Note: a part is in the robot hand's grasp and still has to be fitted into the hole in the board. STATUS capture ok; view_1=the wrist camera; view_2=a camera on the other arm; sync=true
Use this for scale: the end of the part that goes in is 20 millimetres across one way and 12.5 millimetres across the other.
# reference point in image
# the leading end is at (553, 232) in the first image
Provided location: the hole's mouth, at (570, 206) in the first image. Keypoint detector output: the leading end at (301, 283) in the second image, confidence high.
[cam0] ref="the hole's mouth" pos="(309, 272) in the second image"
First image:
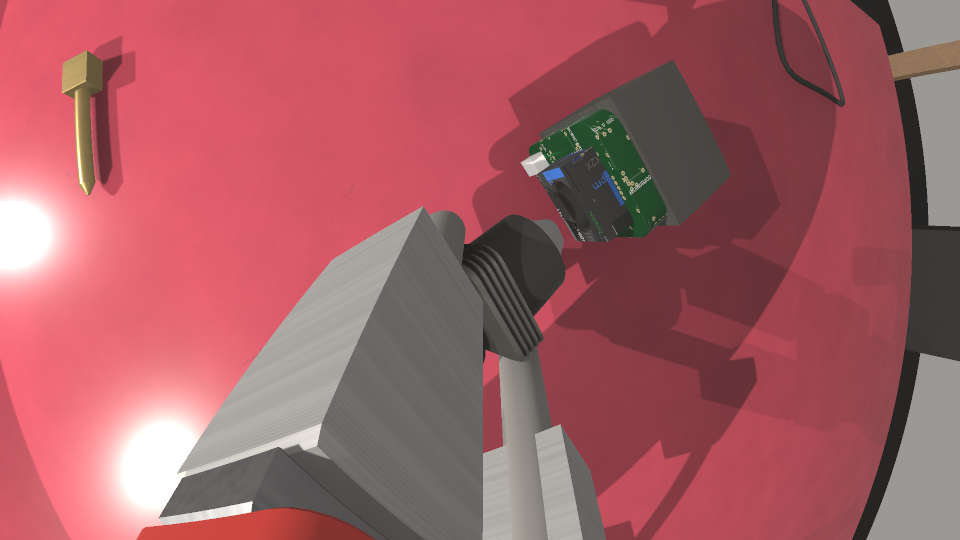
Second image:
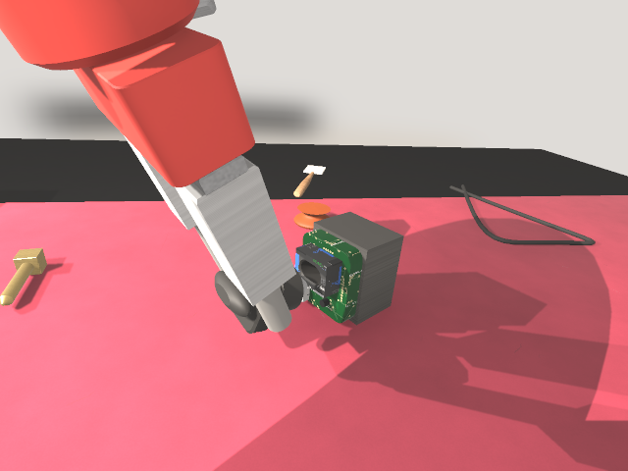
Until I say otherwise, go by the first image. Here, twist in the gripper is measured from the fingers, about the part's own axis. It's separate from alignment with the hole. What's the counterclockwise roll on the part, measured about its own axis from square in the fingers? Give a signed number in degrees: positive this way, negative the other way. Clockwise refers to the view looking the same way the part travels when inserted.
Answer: -3
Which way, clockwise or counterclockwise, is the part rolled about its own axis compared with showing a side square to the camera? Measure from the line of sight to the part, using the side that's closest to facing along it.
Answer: clockwise
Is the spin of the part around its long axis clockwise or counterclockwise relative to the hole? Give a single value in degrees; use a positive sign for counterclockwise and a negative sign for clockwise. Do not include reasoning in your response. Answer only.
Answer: -11
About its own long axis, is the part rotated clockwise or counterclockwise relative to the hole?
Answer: clockwise
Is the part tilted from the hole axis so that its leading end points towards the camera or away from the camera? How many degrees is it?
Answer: 14° away
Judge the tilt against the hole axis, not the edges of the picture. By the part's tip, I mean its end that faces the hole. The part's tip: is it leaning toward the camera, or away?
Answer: away
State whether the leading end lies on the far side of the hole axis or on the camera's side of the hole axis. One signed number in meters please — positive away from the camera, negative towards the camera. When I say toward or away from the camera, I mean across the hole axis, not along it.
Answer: 0.0035
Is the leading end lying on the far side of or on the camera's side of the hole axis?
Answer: far side
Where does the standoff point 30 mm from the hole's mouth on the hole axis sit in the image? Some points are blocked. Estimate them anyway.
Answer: (507, 253)
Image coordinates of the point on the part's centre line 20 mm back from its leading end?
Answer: (518, 265)
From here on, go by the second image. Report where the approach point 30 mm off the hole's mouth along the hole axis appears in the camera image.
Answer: (272, 287)
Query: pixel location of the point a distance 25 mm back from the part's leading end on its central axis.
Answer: (270, 287)
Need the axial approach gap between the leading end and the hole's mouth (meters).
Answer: 0.0104
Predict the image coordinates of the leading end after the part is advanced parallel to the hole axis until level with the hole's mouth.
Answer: (313, 278)
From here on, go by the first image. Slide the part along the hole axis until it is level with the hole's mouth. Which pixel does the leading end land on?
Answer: (573, 217)
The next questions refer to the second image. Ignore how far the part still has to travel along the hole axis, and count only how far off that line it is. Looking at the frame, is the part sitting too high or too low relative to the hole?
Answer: Too low
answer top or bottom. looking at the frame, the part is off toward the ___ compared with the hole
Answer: bottom
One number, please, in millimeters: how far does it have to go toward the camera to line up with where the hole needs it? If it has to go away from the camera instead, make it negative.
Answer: -1.8 mm
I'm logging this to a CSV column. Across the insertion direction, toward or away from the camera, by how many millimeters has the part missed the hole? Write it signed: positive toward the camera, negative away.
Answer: 1.8
